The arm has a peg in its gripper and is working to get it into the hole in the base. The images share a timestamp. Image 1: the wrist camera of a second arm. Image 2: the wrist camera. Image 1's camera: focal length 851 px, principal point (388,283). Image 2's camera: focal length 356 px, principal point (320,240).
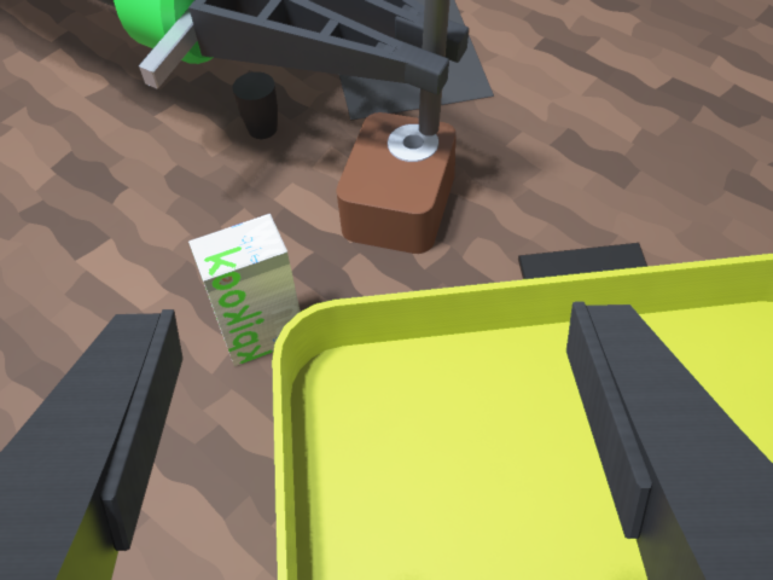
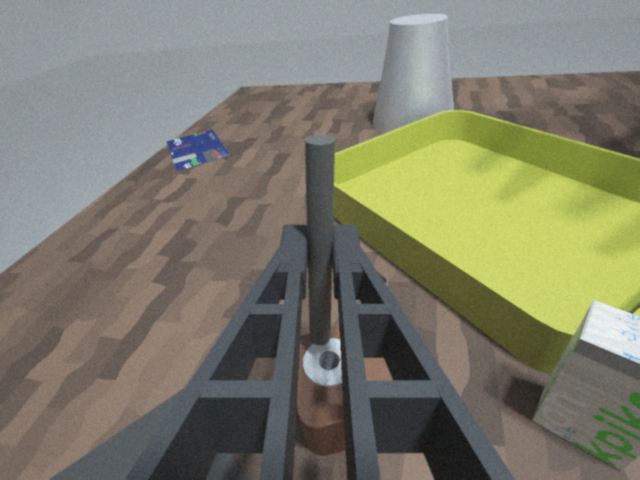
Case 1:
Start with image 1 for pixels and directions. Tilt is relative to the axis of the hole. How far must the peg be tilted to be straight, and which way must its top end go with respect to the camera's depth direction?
8.0 degrees, top end away from the camera

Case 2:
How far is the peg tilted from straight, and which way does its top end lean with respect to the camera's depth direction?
8.0 degrees, top end toward the camera

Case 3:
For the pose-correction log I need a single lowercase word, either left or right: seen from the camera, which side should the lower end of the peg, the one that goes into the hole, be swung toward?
right

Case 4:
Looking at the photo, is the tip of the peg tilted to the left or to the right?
To the left.

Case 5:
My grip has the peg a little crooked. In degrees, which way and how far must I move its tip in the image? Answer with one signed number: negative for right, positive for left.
-2.4°

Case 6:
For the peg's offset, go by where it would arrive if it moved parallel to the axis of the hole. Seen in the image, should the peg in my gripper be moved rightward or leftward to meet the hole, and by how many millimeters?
Leftward, 6.2 mm

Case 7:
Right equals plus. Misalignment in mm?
6.2 mm

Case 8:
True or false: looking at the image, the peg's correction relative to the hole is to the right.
False
